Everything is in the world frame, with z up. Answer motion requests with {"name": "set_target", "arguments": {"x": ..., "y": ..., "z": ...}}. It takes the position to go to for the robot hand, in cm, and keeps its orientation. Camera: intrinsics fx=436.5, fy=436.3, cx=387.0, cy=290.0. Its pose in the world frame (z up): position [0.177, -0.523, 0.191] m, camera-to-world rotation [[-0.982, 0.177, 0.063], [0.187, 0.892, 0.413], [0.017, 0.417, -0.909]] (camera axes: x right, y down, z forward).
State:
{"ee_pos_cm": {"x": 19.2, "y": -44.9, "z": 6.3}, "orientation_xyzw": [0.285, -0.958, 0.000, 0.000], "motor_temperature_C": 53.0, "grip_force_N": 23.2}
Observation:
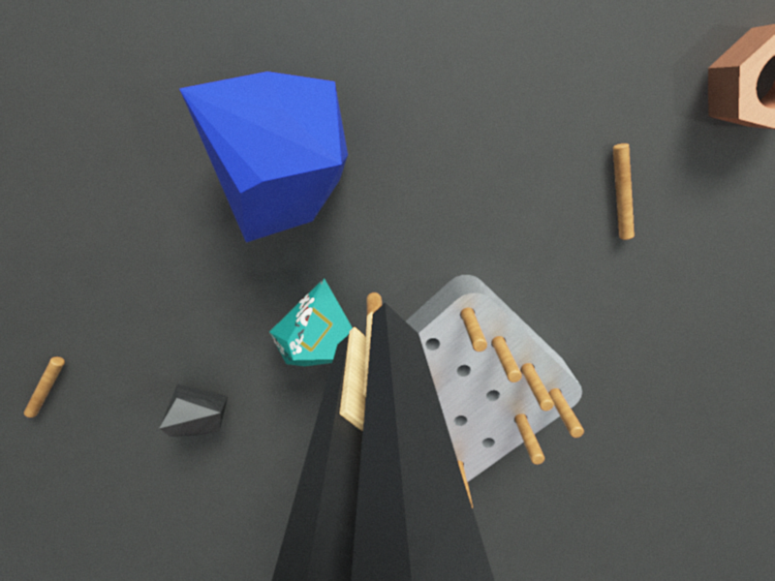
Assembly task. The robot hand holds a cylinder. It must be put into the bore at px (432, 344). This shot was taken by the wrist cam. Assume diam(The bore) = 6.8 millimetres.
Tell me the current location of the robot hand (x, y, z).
{"x": 19.2, "y": -44.9, "z": 6.3}

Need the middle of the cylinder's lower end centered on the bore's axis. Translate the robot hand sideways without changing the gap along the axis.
{"name": "set_target", "arguments": {"x": 17.2, "y": -41.5, "z": 6.3}}

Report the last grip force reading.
23.2 N

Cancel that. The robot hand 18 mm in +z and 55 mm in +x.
{"name": "set_target", "arguments": {"x": 24.7, "y": -44.9, "z": 8.1}}
